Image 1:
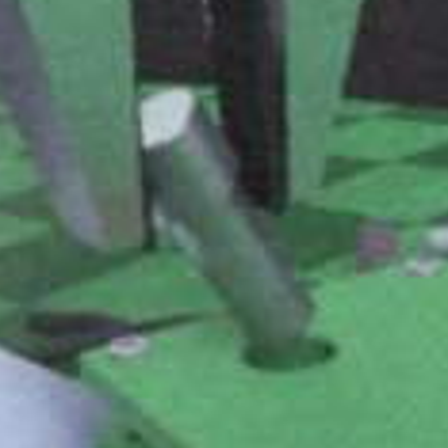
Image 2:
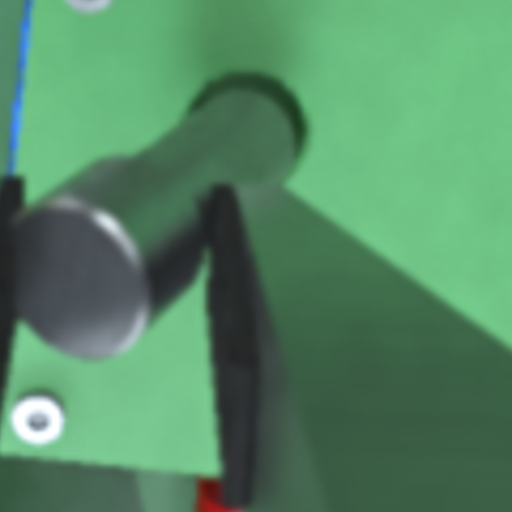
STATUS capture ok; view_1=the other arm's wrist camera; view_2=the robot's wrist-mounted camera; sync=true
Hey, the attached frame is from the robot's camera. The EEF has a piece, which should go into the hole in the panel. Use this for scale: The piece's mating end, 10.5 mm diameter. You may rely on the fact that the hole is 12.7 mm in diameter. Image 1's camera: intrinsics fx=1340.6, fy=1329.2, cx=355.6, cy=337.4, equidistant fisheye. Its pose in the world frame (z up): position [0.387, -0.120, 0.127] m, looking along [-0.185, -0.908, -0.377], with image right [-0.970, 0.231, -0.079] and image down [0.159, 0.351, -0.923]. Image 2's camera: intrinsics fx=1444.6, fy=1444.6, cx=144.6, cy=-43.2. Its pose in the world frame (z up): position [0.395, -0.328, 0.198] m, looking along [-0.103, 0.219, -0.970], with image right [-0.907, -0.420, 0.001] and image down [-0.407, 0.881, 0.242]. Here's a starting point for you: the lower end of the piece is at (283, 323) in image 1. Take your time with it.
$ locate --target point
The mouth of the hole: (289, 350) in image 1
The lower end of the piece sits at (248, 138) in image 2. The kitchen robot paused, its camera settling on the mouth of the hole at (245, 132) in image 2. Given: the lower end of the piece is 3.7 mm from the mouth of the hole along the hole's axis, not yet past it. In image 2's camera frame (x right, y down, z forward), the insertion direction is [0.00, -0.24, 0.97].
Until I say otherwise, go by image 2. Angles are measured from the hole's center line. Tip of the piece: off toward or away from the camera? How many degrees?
Away, 6°

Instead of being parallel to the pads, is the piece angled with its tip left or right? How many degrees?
28° right

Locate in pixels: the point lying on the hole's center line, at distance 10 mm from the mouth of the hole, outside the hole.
(252, 169)

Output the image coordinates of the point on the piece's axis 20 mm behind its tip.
(158, 211)

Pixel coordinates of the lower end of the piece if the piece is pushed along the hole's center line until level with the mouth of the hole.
(246, 125)

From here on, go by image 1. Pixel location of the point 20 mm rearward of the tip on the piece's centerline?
(209, 215)

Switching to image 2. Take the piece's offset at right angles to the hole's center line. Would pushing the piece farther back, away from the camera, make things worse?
No

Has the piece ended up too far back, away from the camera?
No

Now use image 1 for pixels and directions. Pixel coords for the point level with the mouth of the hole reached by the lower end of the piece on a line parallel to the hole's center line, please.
(286, 349)

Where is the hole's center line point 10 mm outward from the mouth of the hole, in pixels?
(281, 281)

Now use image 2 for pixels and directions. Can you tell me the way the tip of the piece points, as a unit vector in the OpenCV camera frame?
[0.46, -0.21, 0.86]

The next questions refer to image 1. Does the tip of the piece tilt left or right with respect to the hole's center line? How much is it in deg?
23° right

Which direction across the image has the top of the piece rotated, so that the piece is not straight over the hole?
Left
